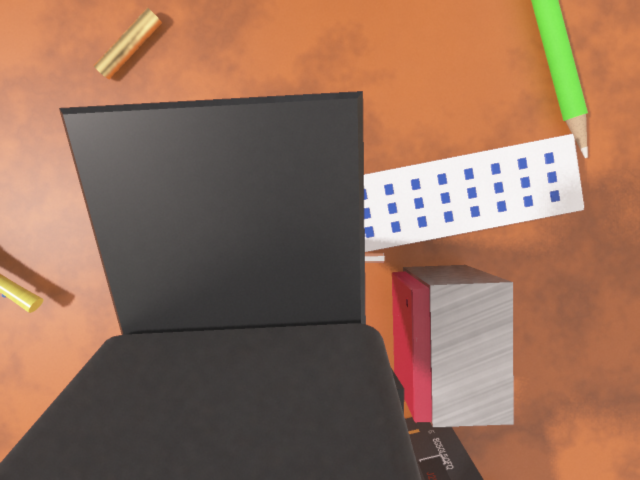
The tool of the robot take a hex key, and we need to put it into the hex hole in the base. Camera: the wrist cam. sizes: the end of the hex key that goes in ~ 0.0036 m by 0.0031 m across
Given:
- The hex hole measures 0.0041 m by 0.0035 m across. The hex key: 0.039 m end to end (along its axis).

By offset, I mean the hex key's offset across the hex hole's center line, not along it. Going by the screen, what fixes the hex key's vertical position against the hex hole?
Bring it lower
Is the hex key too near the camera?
Yes
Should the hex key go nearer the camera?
No
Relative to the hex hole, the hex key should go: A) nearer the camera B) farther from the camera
B
